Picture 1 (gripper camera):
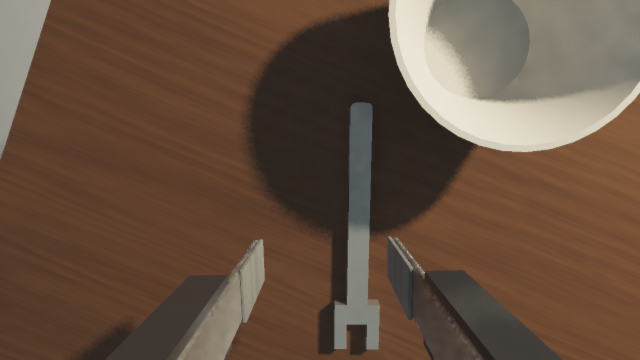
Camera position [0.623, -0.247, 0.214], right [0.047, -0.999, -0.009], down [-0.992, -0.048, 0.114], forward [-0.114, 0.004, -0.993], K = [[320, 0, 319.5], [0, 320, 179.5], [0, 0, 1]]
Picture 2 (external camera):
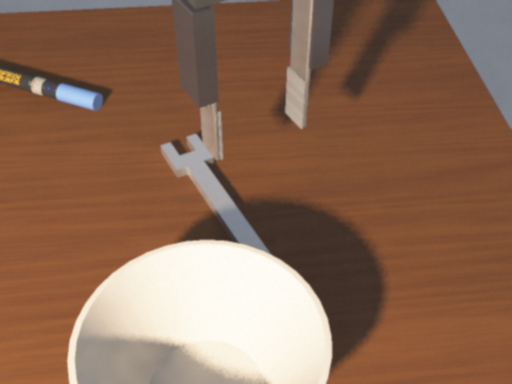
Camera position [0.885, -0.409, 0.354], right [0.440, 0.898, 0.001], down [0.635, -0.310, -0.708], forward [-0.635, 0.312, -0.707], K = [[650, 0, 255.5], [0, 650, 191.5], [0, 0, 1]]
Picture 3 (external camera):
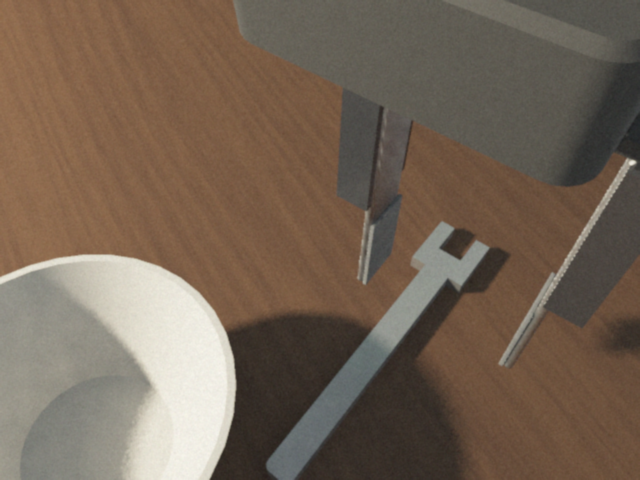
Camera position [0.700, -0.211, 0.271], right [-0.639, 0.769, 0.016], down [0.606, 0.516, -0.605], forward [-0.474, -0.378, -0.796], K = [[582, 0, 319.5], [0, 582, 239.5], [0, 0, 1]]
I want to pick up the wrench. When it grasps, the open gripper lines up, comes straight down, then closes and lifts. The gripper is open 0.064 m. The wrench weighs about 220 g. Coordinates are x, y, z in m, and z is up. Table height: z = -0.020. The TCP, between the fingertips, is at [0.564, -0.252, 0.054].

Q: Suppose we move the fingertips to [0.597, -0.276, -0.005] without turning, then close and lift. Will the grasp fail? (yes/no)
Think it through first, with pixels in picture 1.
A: Open fingertips: [315, 183] and [408, 181]
Their height above the table: 0.015 m
Way in: clear.
Between the pads: nothing. They close 0.006 m short of it.
Answer: yes
